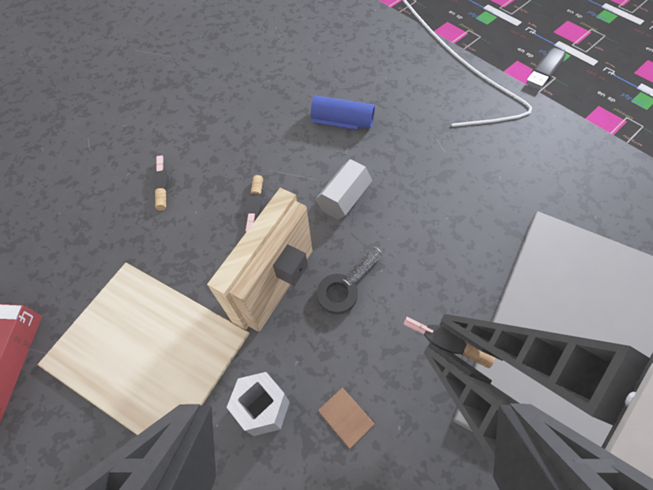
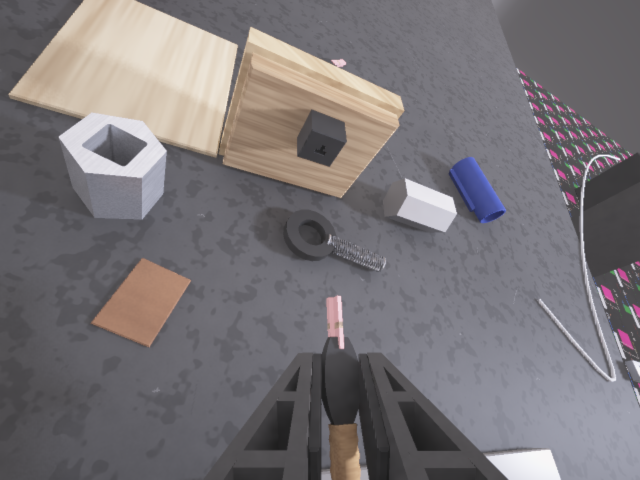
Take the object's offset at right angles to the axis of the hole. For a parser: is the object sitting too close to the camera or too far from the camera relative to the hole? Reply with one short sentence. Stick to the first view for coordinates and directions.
It is too close to the camera.
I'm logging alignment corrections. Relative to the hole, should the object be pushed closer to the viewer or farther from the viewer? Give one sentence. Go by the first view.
It should be pushed farther from the viewer.
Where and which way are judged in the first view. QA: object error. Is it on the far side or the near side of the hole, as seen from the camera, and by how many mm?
Near side, 0.8 mm
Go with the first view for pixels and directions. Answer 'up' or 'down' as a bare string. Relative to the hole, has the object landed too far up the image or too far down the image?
up
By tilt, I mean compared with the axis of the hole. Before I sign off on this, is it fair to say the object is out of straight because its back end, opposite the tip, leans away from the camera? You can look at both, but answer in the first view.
Yes
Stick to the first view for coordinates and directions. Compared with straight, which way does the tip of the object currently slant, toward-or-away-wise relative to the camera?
Toward the camera
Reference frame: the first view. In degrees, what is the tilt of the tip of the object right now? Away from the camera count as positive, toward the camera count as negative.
-8°
